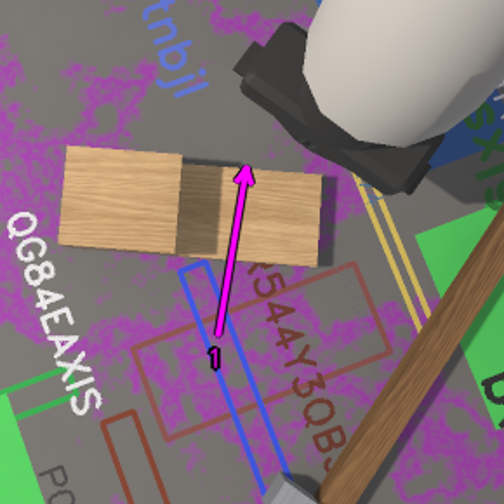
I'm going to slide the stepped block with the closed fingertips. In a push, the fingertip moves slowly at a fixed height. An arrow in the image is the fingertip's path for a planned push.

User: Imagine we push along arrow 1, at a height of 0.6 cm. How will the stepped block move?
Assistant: It slides, and turns counterclockwise by about 45° (seen from above).
